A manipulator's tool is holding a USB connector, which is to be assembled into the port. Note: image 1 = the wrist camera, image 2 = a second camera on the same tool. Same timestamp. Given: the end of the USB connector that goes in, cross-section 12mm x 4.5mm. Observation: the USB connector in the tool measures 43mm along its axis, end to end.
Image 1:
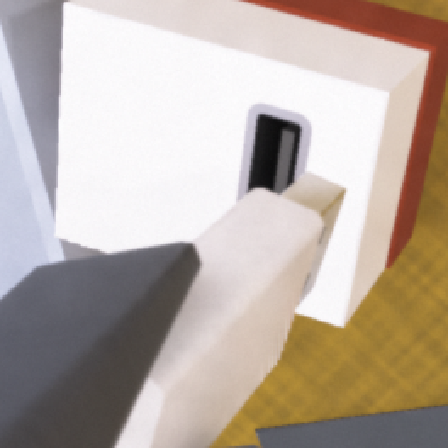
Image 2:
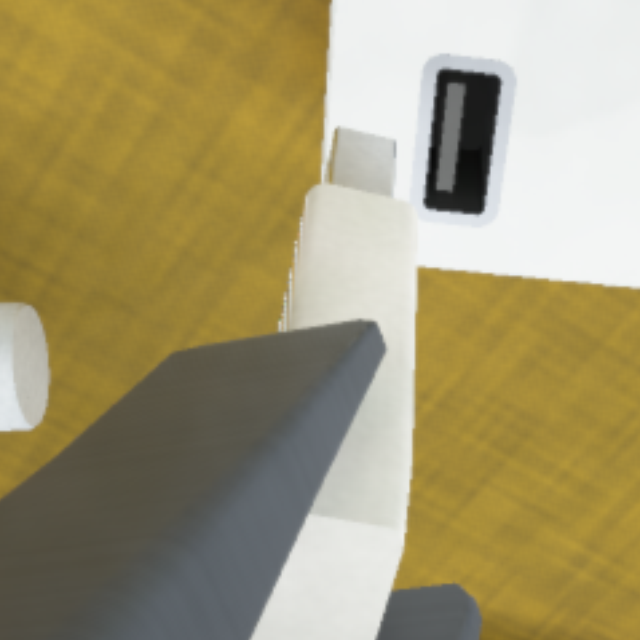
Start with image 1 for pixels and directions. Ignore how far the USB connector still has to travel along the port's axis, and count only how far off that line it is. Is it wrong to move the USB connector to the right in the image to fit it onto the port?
Yes
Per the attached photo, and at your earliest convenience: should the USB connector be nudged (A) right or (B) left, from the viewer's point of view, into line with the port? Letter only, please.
B
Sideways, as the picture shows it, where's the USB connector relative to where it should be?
Too far right
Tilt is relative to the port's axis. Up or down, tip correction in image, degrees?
Up 2°
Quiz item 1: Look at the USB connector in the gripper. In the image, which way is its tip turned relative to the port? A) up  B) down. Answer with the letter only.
B
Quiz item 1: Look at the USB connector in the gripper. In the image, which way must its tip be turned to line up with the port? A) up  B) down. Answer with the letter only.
A
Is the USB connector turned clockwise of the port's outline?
Yes.
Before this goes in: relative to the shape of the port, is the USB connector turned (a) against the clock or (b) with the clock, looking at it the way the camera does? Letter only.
b
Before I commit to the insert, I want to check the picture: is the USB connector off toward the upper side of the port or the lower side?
It's off toward the lower side in the picture.
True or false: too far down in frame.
True
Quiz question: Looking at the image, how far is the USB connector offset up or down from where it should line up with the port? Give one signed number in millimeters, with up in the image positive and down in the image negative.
-1.3 mm
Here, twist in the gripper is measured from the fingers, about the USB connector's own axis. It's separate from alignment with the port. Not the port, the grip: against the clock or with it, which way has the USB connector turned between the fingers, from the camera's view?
with
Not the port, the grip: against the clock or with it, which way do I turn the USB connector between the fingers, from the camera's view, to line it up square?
against
